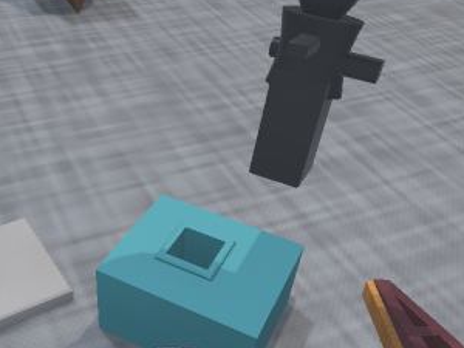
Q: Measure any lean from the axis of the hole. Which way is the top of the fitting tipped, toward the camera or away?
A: away
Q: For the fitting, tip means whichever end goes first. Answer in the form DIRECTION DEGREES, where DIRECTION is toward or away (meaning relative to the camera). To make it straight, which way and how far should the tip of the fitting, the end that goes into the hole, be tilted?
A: away 11
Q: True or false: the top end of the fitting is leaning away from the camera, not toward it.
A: True
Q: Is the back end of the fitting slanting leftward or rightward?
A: It slants rightward.
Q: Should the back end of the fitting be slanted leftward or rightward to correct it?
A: It should be slanted leftward.
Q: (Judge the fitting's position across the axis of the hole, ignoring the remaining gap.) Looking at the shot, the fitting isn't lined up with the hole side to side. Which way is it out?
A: Right
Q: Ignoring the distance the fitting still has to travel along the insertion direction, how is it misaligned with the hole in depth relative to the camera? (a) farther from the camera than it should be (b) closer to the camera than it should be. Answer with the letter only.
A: b
